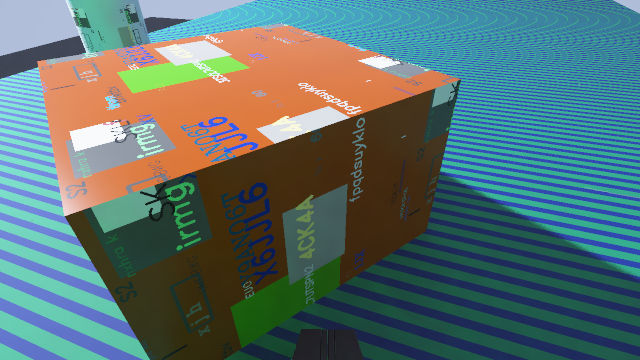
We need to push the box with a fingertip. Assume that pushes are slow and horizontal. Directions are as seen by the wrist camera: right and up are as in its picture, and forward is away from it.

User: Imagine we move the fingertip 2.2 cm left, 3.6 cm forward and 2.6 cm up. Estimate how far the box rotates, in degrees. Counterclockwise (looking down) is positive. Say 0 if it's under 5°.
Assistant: 0
